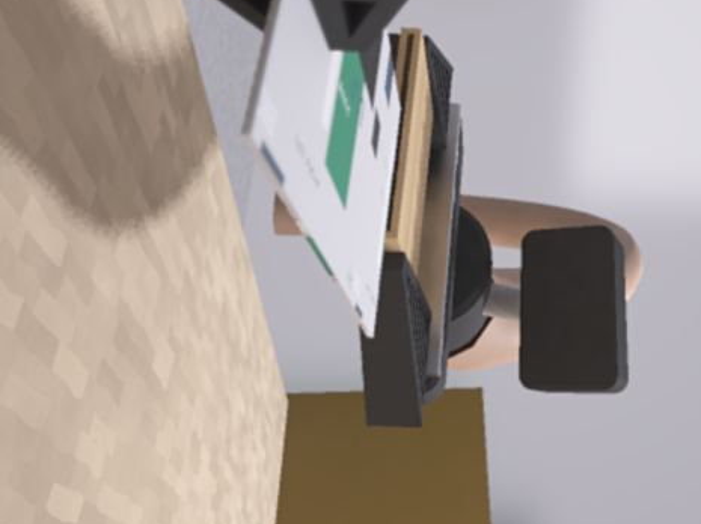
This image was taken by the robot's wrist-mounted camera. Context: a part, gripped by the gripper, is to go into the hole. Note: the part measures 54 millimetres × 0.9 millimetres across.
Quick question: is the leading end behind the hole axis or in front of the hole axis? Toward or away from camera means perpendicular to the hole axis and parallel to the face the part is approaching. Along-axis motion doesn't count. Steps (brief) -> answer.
Leading end at (385,214), hole at (399,124)
Gap along the axis ≈ 5.3 mm
Pushed straight in, it lands at (388,223)
Its miss has a component of 92.1 px toward the viewer
Scale that way ≈ 3.81 px/mm
Offset = 92.1 / 3.81 = 24.2 mm
Final answer: In front
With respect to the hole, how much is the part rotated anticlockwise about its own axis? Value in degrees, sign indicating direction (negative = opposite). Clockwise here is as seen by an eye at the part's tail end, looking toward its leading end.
0
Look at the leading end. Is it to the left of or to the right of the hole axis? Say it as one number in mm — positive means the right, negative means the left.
-8.4
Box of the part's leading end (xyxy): [369, 113, 399, 331]
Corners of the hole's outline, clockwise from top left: (407,35), (413,35), (390,227), (383,227)
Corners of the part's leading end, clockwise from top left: (395,113), (399,113), (373,331), (369,331)
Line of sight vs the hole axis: 30°
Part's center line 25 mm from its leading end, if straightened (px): (368,163)
